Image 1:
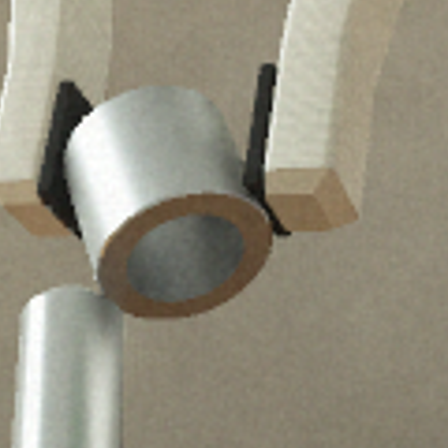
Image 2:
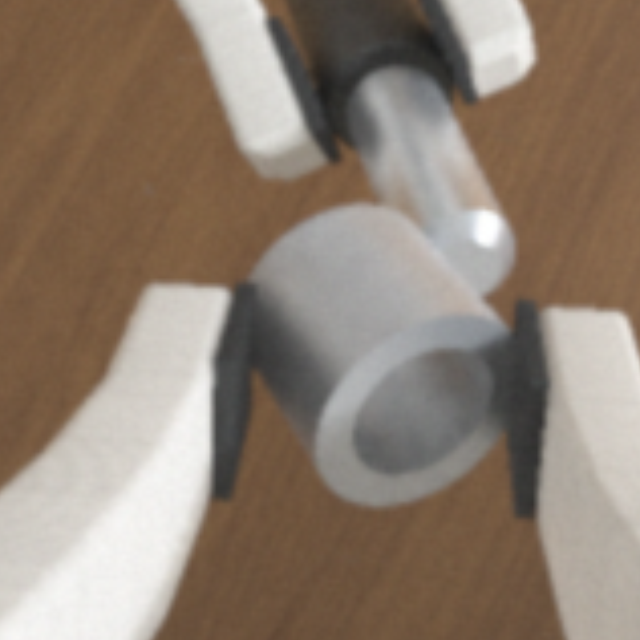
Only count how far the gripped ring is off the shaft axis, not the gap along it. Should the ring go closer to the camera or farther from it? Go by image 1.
Farther
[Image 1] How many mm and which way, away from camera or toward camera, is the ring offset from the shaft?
5.2 mm toward the camera.
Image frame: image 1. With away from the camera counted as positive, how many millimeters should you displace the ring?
5.2 mm
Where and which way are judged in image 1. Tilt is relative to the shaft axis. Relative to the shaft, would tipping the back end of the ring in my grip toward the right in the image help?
Yes
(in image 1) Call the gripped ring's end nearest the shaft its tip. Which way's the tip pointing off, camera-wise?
Toward the camera.
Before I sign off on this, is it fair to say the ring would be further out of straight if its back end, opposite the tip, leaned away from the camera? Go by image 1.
Yes
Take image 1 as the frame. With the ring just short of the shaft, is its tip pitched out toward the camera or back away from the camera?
Out toward the camera
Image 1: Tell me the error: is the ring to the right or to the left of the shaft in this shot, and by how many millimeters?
To the right, 12.4 millimeters
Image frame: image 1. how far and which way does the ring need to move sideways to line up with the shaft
12.4 mm left
